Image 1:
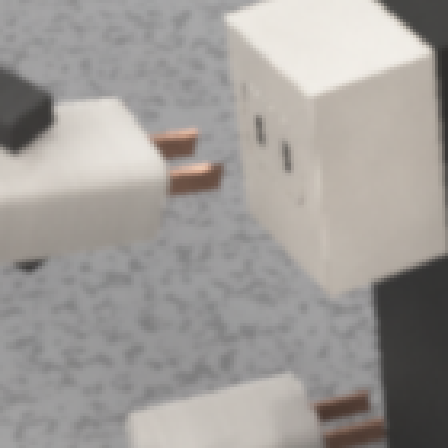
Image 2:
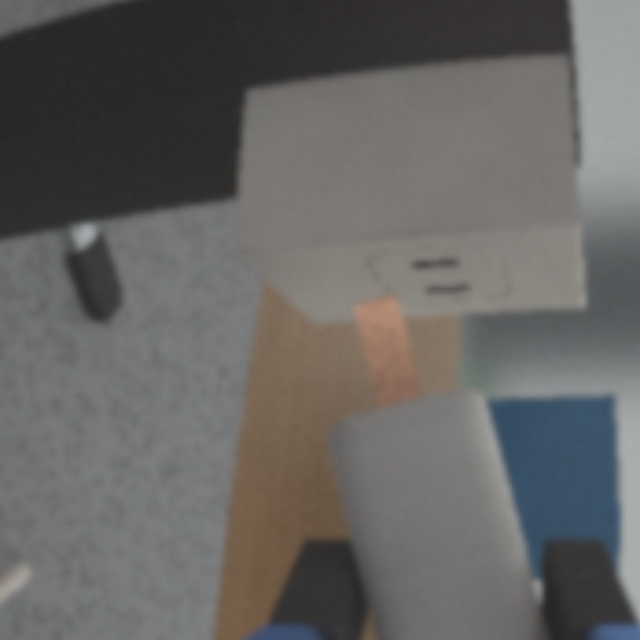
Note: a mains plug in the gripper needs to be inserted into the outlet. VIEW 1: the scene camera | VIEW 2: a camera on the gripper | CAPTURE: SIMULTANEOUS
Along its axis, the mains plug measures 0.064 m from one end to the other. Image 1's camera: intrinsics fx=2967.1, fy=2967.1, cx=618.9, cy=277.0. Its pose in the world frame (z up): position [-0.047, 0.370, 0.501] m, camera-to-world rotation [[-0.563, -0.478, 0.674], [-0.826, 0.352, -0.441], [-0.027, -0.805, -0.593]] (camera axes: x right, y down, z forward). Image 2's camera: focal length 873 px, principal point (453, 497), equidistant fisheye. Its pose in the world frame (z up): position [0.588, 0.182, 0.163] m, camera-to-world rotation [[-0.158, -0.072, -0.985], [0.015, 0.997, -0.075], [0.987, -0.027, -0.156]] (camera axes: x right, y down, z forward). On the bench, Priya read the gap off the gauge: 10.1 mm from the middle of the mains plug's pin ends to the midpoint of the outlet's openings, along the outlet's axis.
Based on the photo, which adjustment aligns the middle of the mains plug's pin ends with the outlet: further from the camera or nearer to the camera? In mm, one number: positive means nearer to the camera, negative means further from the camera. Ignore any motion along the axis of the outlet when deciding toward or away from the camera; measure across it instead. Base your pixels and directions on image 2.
-11
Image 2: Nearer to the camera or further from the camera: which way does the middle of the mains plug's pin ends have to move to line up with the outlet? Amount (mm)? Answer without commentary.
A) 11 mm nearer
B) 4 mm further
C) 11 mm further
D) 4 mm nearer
C
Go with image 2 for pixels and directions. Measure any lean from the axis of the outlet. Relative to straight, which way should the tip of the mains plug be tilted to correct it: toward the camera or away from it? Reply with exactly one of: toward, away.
toward
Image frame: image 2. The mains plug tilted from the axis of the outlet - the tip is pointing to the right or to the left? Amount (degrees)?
Left, 14°
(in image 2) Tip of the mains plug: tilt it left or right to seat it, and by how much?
Right by 14°
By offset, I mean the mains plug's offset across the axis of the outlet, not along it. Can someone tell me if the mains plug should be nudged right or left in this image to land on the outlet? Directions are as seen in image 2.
It should be nudged right.
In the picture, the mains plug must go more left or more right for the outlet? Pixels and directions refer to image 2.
More right
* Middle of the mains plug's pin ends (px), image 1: (208, 159)
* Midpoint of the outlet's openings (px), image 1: (273, 143)
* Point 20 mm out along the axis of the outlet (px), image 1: (191, 173)
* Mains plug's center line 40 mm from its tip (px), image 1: (43, 182)
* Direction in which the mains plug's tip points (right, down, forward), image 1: [0.81, -0.15, 0.57]
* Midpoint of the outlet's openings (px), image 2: (441, 277)
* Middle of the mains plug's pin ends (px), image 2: (378, 314)
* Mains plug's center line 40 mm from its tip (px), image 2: (445, 571)
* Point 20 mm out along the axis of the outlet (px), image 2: (442, 393)
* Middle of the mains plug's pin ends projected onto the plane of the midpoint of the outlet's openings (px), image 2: (379, 252)
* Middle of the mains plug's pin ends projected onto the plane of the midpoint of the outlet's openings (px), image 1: (249, 144)
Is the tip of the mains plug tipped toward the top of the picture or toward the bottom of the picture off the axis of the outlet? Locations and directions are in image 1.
Down
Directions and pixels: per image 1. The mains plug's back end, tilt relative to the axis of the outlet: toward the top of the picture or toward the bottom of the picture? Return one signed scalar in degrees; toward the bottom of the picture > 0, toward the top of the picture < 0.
-11
